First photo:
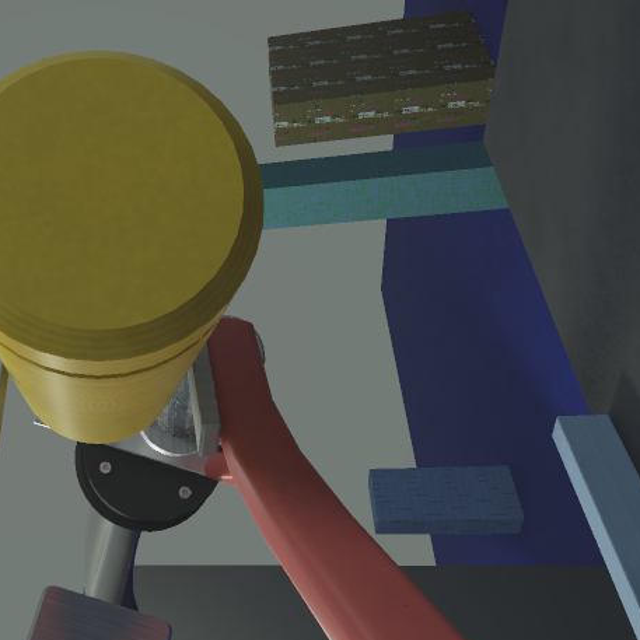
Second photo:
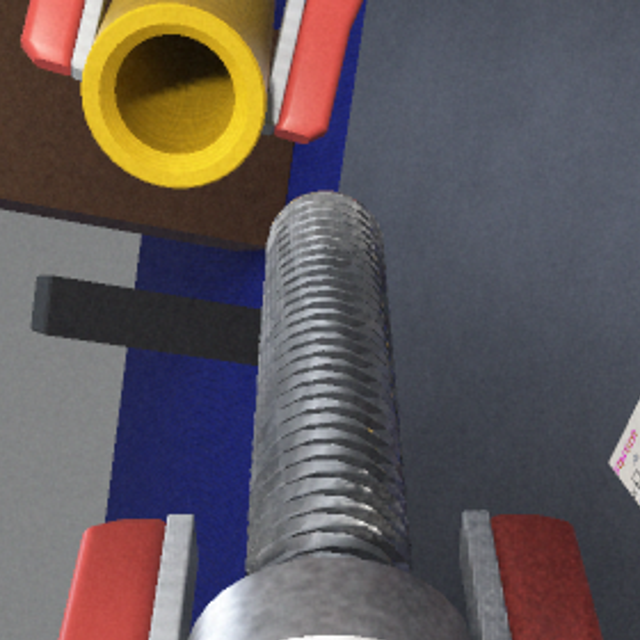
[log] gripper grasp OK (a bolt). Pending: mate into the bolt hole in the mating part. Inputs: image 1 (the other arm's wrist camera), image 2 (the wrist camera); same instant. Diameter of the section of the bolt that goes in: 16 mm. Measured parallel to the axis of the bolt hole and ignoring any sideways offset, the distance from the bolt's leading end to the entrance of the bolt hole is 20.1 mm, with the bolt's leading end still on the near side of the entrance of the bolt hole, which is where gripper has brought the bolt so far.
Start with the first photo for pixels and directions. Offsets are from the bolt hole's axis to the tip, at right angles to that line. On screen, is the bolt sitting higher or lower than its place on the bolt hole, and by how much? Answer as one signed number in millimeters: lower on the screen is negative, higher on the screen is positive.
+5.9 mm
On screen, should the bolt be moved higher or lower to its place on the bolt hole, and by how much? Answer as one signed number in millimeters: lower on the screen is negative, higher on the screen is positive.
-5.9 mm
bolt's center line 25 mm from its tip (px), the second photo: [325, 331]
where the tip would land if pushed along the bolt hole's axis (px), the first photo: [244, 328]
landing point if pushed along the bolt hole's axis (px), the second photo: [324, 185]
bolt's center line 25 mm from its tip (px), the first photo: [207, 376]
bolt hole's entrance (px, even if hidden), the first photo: [98, 363]
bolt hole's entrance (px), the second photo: [173, 100]
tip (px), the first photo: [224, 353]
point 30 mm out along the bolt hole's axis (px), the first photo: [98, 391]
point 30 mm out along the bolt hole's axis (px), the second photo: [152, 183]
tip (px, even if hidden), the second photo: [324, 243]
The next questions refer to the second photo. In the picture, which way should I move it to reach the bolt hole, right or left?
left
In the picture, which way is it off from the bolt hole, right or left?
right
